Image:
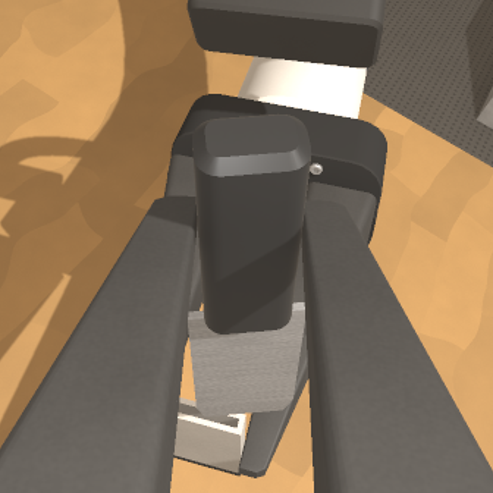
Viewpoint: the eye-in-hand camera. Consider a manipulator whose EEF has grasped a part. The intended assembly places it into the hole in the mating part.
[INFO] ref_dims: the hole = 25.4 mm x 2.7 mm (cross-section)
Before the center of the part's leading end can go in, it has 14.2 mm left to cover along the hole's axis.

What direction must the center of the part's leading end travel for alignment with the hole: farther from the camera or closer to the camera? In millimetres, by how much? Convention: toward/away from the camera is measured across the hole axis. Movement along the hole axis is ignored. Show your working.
Leading end at (244, 411), hole at (194, 411)
Gap along the axis ≈ 14.2 mm
Pushed straight in, it lands at (243, 430)
Its miss has a component of 21.5 px closer to the camera
Scale that way ≈ 3.68 px/mm
Offset = 21.5 / 3.68 = 5.8 mm
So: Farther, 5.8 mm
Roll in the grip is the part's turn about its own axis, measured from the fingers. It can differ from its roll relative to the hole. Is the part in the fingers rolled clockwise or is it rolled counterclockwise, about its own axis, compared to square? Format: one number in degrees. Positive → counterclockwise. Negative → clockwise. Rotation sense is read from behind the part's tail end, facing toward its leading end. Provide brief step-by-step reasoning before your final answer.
Across its leading end, its midline runs from (205, 415) to (282, 408)
Square in the fingers, that would run from (205, 409) to (283, 413)
So it's rolled about 8° counterclockwise
So: 8
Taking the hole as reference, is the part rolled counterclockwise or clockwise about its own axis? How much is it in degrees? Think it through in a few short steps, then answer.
Across its leading end, its midline runs from (205, 415) to (282, 408)
Matched to the hole, that would run from (206, 401) to (282, 421)
So it's rolled about 20° counterclockwise
So: Counterclockwise, 20°
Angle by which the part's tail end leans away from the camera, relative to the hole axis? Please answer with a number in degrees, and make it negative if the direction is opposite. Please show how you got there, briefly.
Leading end at (244, 411)
50 mm back along its center line: (246, 324)
If it were straight, that would be at (246, 324)
The difference has a component of 0.0 px farther from the camera
At about 4.45 px/mm, that's 0.0 / 4.45 = 0.0 mm
Its tail end leans asin(0.0 / 50) = 0° that way
So: 0
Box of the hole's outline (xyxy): [149, 395, 239, 428]
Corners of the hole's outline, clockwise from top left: (152, 395), (239, 418), (237, 428), (149, 404)
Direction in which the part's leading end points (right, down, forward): [0.02, 0.67, 0.74]
